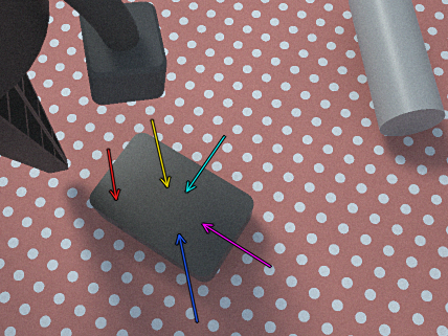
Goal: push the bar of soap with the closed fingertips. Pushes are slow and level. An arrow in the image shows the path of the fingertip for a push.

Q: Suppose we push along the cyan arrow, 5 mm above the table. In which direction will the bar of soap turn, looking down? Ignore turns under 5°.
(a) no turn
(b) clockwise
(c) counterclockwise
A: a
